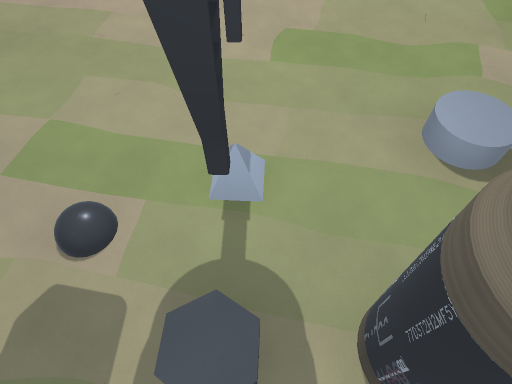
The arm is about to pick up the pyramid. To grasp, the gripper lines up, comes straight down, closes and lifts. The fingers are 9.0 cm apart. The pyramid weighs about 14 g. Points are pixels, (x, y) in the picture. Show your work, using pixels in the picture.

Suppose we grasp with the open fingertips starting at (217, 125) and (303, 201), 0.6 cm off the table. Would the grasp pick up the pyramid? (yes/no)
Way in: clear.
The fingers overlap it by 0.8 cm from their tips.
They meet a corner or a slope.
That's too steep for friction to hold.
Answer: no
